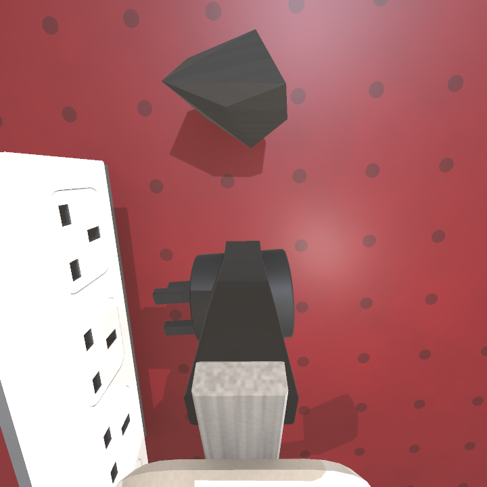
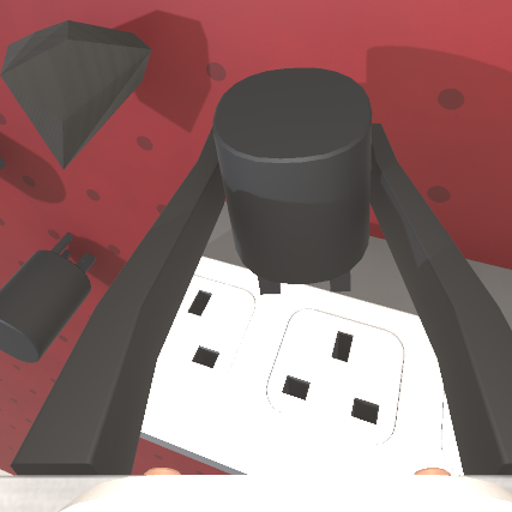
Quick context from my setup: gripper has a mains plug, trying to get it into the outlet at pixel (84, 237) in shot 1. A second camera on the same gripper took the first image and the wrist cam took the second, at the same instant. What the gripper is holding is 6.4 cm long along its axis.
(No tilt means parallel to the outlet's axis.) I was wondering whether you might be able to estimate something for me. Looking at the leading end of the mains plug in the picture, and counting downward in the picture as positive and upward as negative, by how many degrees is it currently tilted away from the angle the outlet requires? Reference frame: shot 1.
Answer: +2.7°

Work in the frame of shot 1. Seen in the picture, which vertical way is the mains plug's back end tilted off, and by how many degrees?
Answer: Up, 2.7°

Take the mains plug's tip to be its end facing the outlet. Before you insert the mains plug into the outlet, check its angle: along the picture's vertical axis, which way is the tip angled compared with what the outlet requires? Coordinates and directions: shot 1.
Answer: Down

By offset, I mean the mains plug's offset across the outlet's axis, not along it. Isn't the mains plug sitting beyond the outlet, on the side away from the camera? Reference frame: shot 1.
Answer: Yes

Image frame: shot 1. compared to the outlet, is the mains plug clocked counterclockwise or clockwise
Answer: counterclockwise

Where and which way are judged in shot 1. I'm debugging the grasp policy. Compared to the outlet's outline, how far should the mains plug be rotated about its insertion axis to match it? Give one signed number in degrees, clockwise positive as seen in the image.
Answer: 17.7°

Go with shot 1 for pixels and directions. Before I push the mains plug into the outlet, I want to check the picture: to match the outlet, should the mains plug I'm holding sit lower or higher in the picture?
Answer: higher

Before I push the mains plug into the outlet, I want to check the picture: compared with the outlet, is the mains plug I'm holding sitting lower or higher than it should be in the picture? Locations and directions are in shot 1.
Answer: lower

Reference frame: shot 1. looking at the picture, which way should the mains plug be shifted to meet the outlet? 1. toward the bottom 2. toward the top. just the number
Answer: 2
